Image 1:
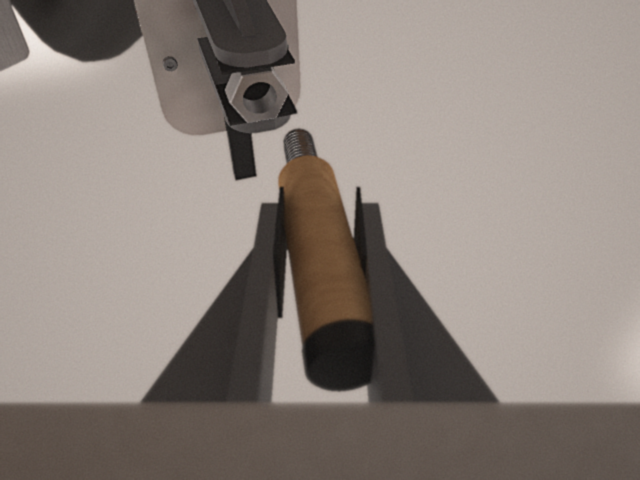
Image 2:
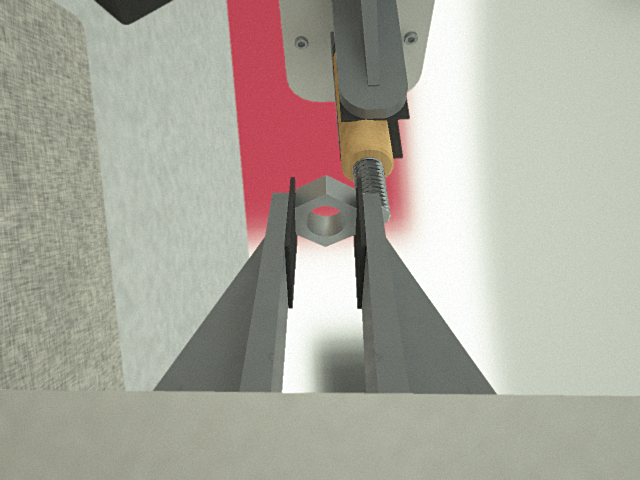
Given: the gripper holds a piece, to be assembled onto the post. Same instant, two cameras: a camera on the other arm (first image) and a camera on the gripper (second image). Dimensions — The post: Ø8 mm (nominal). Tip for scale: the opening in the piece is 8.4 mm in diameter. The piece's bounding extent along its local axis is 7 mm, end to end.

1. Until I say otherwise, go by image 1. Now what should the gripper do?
Tilt the piece's rear end 9° to the right and 3° away from the viewer, pivoting on its leading end. Move the piece 7.5 mm to the right and 12.2 mm away from the viewer. Then guide it straight on.

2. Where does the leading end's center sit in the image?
(259, 98)

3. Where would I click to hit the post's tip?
(298, 141)

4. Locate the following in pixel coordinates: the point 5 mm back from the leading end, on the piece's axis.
(255, 88)

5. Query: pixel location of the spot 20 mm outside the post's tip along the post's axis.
(289, 104)

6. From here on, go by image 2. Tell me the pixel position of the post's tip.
(374, 217)

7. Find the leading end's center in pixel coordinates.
(325, 201)

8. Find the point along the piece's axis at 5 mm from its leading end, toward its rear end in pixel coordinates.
(325, 216)

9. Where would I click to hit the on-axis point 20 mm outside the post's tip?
(382, 288)

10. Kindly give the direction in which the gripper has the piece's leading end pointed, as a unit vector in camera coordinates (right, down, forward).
[0.01, -0.68, 0.74]

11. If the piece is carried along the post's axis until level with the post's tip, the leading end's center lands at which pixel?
(325, 193)

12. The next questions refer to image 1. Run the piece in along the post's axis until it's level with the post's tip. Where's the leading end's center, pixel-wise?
(260, 102)
